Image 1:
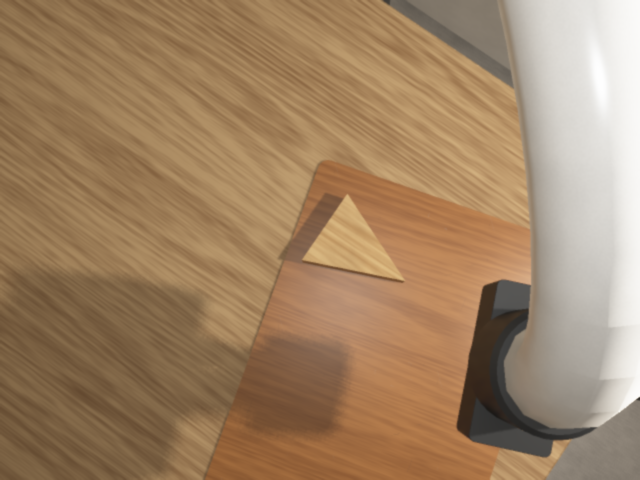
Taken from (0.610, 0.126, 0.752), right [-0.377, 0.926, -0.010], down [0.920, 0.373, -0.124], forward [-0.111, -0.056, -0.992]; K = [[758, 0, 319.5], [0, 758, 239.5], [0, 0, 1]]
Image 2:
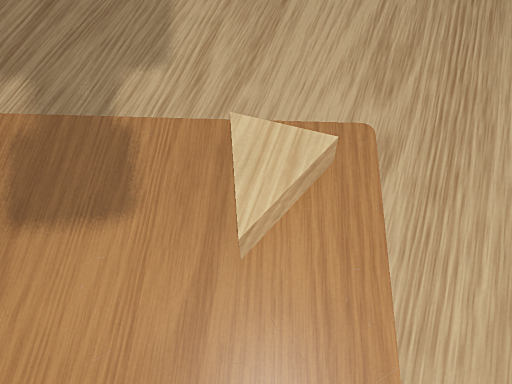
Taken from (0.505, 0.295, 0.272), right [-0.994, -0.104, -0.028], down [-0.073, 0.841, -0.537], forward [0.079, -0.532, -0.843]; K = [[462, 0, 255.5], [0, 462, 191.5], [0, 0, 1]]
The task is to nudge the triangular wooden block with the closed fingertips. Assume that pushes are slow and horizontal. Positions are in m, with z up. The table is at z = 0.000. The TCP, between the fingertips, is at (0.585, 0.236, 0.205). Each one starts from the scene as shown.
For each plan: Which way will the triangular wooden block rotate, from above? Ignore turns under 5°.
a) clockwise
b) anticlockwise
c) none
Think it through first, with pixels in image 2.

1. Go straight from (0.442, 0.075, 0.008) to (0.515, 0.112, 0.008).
Center of mass: (269, 171)
Path: (384, 138) to (279, 173)
Looking along the push, its line passes 0.001 m left of the center of mass.
That leaves almost no lever to turn it.
Answer: c

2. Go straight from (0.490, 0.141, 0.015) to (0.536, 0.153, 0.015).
Center of mass: (269, 171)
Path: (315, 207) to (242, 218)
Looking along the push, its line passes 0.034 m left of the center of mass.
Pushing on the left turns it clockwise.
Answer: a

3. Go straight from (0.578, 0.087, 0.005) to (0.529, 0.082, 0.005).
Center of mass: (269, 171)
Path: (197, 141) to (263, 140)
Looking along the push, its line passes 0.034 m left of the center of mass.
Pushing on the left turns it clockwise.
Answer: a
